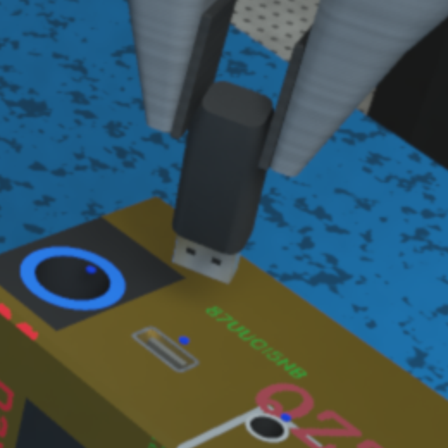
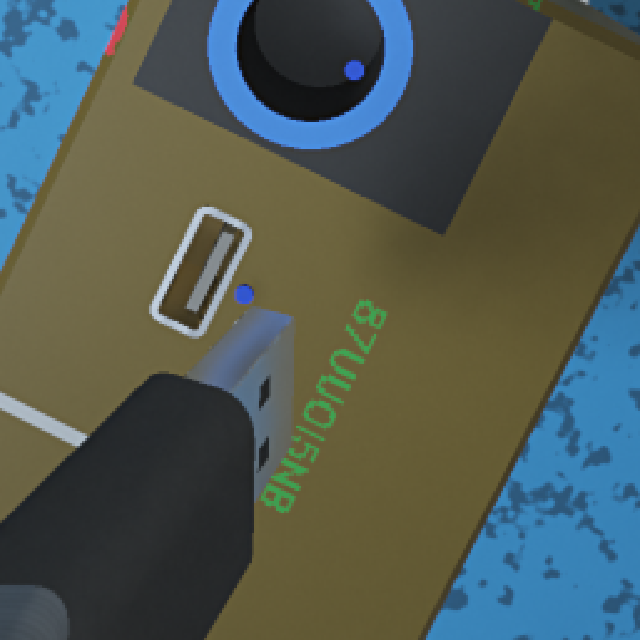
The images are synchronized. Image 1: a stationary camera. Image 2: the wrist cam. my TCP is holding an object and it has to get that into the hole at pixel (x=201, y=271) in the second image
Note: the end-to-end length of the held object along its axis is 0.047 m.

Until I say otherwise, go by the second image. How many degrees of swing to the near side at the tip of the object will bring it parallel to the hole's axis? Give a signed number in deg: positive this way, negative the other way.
-7
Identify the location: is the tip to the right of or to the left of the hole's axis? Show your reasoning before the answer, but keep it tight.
Tip at (271, 374), hole at (201, 271)
Gap along the axis ≈ 15.4 mm
Pushed straight in, it lands at (289, 285)
Its miss has a component of 88.7 px right
Scale that way ≈ 9.21 px/mm
Offset = 88.7 / 9.21 = 9.6 mm
Answer: right
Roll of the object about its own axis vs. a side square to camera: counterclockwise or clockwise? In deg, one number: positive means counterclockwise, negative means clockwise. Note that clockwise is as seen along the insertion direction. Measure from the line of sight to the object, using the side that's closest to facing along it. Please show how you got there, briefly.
Across its tip, its midline runs from (249, 367) to (294, 381)
Square to the camera, that would run from (253, 355) to (290, 393)
So it's rolled about 34° counterclockwise
Answer: +34
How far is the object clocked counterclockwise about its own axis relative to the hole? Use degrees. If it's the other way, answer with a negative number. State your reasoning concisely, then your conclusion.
Across its tip, its midline runs from (249, 367) to (294, 381)
Matched to the hole, that would run from (251, 358) to (292, 390)
So it's rolled about 24° counterclockwise
Answer: +24
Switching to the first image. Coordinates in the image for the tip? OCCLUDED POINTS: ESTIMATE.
(204, 265)
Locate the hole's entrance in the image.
(165, 349)
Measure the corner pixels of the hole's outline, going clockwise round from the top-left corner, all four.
(134, 336), (152, 328), (196, 362), (178, 370)
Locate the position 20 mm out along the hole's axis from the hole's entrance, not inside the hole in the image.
(187, 267)
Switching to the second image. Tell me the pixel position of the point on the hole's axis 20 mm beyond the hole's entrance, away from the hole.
(150, 390)
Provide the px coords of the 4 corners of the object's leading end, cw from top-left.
(250, 303), (296, 315), (293, 446), (248, 431)
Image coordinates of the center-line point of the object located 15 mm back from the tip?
(175, 497)
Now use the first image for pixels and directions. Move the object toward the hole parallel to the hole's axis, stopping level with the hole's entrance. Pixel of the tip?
(187, 327)
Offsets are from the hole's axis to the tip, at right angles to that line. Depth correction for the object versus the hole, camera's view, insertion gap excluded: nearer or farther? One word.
nearer
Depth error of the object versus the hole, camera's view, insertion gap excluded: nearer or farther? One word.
farther
